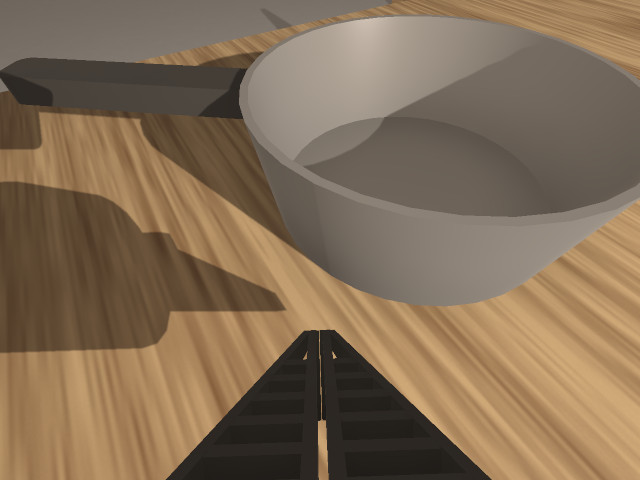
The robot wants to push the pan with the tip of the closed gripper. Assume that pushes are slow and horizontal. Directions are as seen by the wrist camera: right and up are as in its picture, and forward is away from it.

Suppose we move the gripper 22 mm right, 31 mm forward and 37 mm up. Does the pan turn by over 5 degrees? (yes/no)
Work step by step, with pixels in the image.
The push goes from [319, 336] to [368, 233].
In the image, it goes mostly up.
The center of mass is at [405, 156]. Projected to the push's height, it's at [402, 167].
The push's line passes through the center of mass.
Pushing up, through the center of mass, slides it with almost no turn.
Answer: no

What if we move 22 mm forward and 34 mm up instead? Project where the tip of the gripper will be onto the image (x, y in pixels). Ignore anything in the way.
[319, 240]

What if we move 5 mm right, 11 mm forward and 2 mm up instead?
[332, 324]

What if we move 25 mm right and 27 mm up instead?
[389, 260]
